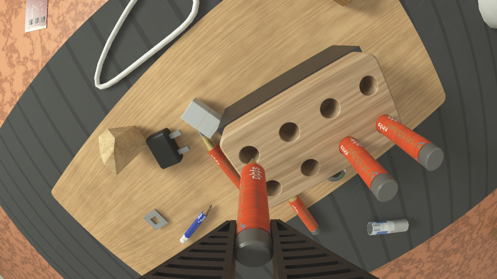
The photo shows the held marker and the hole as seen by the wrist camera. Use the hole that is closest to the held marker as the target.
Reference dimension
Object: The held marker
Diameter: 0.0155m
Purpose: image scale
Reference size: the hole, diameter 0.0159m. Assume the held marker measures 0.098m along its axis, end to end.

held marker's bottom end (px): x=252, y=159
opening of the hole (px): x=249, y=155
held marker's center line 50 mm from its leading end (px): x=253, y=194
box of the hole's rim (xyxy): [239, 146, 259, 164]
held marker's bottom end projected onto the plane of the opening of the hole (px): x=252, y=151

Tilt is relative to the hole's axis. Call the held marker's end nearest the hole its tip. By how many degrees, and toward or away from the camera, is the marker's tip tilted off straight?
2 degrees, away from the camera.

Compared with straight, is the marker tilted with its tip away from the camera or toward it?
It's tilted with its tip away from the camera.

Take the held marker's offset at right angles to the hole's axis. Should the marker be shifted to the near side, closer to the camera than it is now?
No

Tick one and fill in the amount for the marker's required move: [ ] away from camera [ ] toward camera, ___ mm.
Away from camera, 3.3 mm
